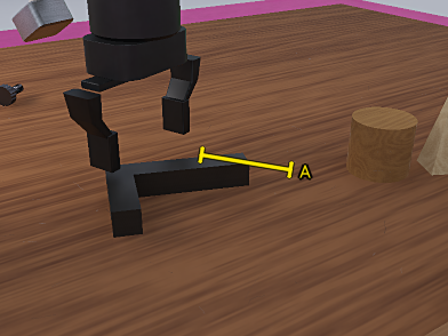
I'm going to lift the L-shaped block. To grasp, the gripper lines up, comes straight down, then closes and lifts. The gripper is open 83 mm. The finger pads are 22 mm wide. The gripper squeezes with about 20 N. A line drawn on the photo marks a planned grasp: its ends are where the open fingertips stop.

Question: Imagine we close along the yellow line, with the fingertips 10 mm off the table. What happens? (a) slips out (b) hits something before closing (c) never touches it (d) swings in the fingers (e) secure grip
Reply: a
